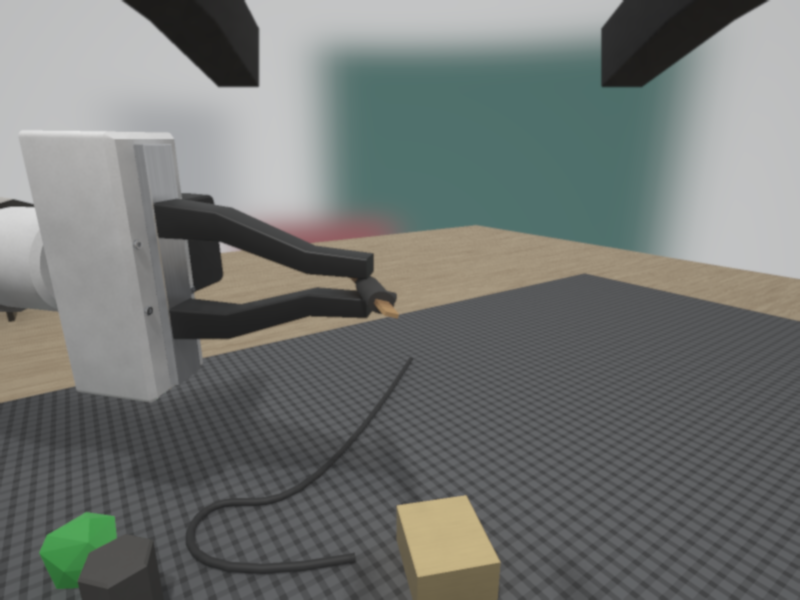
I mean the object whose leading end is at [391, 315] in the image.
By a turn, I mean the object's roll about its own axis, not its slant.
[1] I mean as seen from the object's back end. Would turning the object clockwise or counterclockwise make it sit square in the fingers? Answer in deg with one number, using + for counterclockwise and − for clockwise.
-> -18

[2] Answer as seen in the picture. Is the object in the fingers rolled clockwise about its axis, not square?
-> Yes

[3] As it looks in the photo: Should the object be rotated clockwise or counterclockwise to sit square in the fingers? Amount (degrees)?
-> Counterclockwise, 18°

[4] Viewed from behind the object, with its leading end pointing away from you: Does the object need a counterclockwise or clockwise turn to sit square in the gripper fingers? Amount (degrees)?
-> Clockwise, 18°
